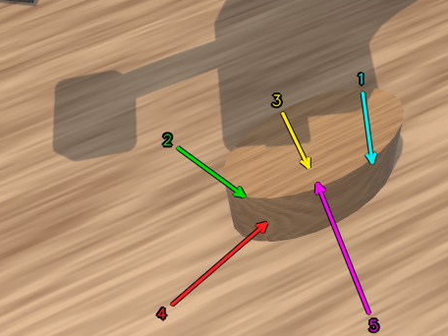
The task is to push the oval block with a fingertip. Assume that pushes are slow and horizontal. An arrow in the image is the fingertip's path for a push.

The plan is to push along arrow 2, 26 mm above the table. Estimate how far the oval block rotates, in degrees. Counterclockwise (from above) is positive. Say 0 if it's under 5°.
20
